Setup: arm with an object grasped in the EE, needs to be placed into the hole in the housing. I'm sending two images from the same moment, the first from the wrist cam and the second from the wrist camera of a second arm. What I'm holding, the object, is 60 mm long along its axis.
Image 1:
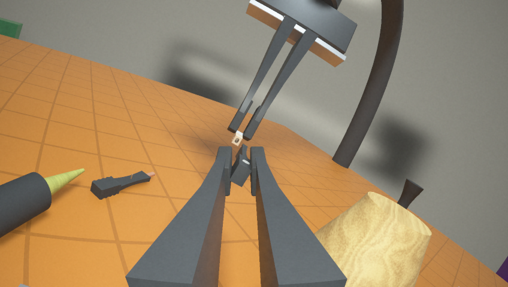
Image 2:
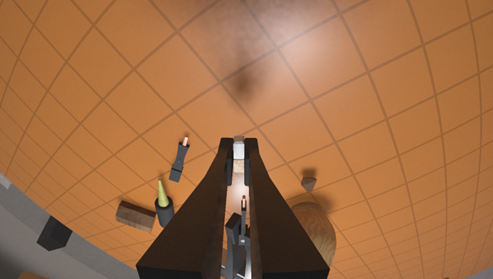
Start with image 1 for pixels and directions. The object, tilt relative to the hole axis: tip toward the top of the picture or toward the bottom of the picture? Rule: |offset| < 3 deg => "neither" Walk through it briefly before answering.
Tip at (241, 148)
50 mm back along its center line: (240, 169)
If it were straight, that would be at (240, 169)
The difference has a component of 0.0 px toward the bottom of the picture
At about 1.86 px/mm, that's 0.0 / 1.86 = 0.0 mm
Its tail end leans asin(0.0 / 50) = 0° that way
=> neither
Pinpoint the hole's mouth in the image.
(236, 140)
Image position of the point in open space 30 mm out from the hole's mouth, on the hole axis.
(235, 149)
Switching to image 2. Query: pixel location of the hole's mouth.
(239, 168)
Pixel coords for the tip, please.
(244, 197)
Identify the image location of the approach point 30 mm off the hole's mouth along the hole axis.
(239, 198)
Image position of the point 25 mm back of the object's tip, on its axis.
(243, 217)
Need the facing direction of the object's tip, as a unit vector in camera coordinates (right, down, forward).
[0.01, -0.79, -0.61]
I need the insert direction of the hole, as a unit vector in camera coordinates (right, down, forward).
[0.01, -0.79, -0.61]
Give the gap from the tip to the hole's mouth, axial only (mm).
25.7
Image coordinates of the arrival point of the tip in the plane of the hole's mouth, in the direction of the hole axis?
(244, 170)
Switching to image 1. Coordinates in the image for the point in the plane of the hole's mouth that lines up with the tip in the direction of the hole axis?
(241, 140)
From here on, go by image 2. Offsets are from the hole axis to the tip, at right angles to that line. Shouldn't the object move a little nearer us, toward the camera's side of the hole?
No
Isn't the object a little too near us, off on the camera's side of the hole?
Yes
